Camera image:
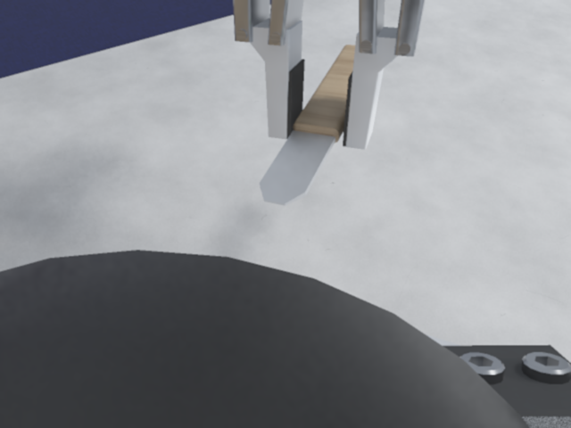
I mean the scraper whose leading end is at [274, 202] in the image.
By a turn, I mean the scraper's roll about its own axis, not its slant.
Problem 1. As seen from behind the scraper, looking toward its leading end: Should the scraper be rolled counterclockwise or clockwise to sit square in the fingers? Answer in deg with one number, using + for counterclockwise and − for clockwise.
+4
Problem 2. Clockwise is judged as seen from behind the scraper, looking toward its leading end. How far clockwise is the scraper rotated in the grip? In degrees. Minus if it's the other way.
+4
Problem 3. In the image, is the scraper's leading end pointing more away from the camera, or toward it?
toward
